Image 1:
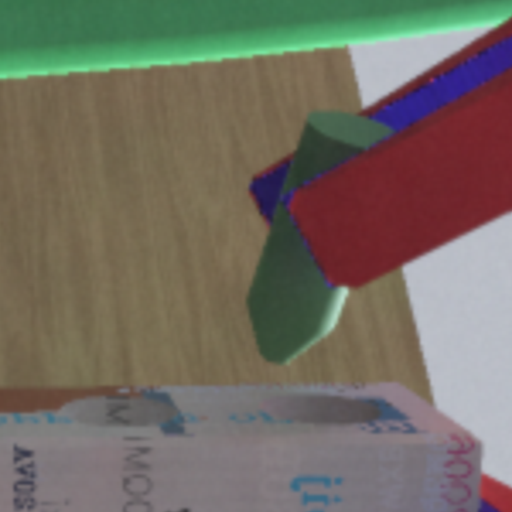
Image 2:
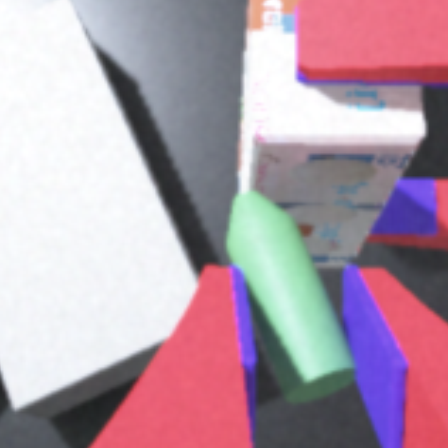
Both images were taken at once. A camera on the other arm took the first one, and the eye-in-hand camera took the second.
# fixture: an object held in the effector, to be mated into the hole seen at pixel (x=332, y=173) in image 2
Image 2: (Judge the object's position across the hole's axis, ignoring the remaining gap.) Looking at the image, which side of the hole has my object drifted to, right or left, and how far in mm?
Left, 15.1 mm
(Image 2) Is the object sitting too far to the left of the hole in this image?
Yes
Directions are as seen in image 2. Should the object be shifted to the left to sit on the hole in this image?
No
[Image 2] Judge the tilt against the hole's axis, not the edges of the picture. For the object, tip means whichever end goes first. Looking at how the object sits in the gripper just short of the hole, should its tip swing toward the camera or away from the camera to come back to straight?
Its tip should swing 10° toward the camera.
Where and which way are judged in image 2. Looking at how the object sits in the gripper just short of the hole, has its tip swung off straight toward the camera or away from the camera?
Its tip has swung 10° away from the camera.
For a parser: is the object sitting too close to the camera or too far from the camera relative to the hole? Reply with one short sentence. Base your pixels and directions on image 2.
It is too far from the camera.
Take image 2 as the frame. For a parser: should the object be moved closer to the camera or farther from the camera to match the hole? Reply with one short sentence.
It should be moved closer to the camera.
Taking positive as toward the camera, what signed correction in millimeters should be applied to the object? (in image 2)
+1.3 mm
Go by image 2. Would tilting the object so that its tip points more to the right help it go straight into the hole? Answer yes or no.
yes
